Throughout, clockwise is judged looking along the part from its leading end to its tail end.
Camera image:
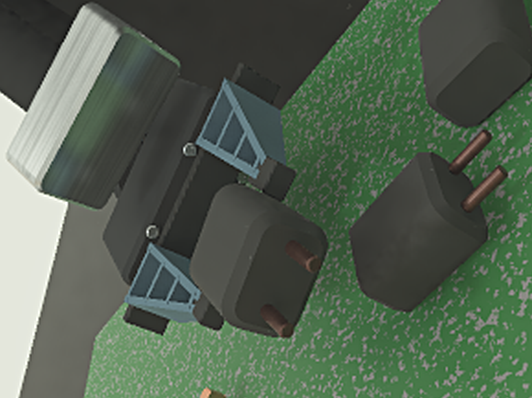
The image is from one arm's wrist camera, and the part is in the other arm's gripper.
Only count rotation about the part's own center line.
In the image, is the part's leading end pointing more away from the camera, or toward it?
Toward
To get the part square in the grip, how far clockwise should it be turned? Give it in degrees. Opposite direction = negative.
5.3
